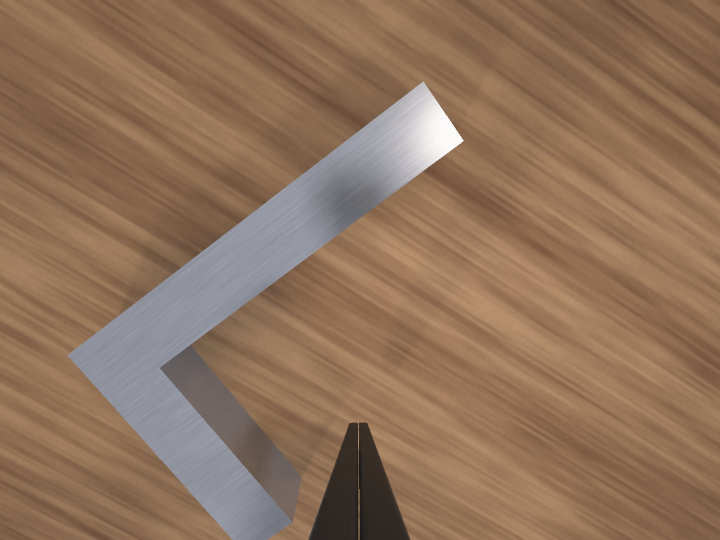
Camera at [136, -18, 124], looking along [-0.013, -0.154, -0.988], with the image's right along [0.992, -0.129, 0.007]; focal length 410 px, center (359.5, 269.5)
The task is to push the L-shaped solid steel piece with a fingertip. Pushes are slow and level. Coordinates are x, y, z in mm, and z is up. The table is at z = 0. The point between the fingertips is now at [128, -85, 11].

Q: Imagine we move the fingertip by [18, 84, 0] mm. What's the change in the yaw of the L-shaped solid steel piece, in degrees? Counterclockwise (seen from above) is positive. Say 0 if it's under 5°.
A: 12

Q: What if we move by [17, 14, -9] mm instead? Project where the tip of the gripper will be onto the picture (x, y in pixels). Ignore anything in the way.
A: [407, 369]

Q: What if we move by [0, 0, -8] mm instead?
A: [358, 418]
